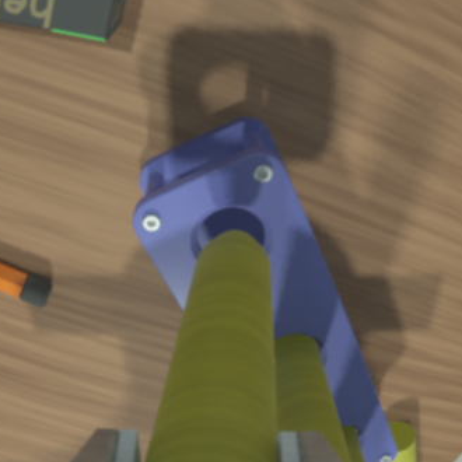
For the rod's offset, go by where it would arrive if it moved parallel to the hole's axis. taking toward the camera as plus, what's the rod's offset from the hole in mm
+2.2 mm
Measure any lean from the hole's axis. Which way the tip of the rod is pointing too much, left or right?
It points too much to the right.
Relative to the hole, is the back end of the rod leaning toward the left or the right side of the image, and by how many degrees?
Toward the left side, 6 degrees
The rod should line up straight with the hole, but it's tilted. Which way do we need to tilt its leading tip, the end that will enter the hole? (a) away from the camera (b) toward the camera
b
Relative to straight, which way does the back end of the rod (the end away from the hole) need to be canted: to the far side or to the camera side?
Far side
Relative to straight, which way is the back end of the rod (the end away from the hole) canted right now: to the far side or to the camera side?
Camera side
